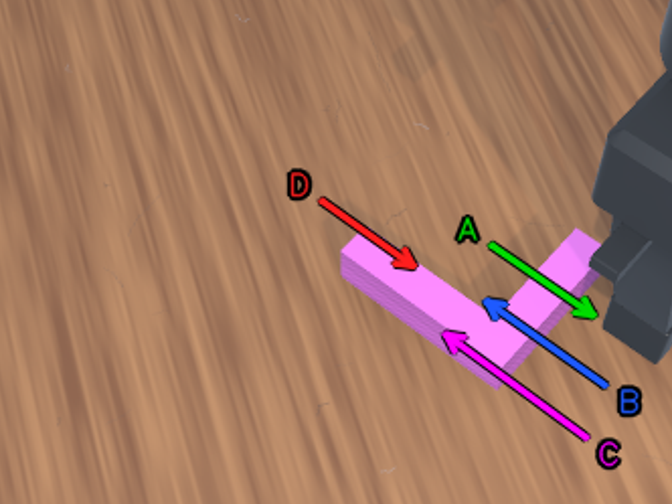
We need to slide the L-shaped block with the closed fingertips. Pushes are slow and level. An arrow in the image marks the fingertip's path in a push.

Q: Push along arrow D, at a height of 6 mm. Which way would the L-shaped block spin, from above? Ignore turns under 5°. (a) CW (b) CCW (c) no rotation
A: c
